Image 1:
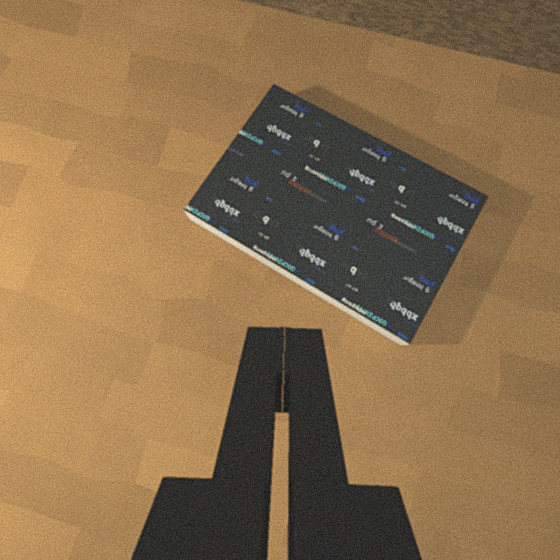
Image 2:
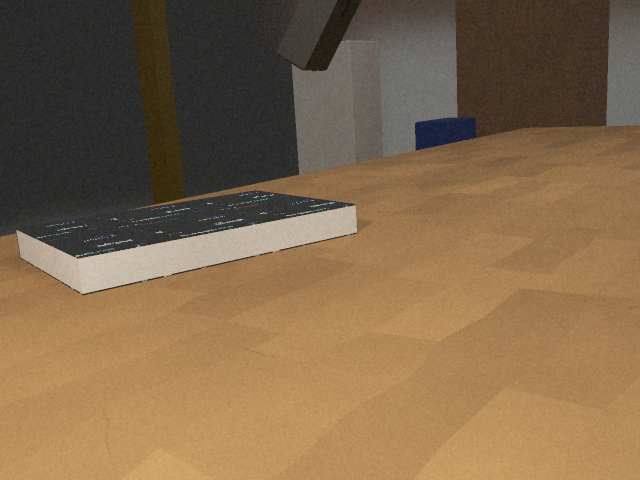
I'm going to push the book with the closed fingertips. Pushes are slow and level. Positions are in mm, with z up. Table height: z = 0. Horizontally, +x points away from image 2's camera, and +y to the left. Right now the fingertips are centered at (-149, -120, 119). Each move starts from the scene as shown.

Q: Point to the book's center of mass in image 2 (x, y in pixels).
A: (188, 230)

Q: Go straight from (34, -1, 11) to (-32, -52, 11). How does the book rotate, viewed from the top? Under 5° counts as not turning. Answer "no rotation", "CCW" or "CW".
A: CW

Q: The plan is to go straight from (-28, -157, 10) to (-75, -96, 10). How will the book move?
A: It slides, and turns clockwise by about 15° (seen from above).

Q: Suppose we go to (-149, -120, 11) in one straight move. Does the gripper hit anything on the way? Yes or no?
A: No

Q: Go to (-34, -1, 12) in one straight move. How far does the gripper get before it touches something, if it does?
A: About 171 mm

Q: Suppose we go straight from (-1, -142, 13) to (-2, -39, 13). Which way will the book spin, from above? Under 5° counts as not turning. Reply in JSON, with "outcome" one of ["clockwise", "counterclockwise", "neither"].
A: {"outcome": "counterclockwise"}

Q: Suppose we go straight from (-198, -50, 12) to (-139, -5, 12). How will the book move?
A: It slides, and turns clockwise by about 15° (seen from above).

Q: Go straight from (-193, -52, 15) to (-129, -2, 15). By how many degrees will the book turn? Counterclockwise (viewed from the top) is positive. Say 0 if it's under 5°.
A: -18

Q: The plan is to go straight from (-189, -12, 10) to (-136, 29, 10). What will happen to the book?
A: It slides, and turns clockwise by about 25° (seen from above).

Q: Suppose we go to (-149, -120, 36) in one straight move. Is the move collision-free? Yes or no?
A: Yes

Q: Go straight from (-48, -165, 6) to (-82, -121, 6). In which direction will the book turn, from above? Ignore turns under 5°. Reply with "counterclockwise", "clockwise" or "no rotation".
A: clockwise
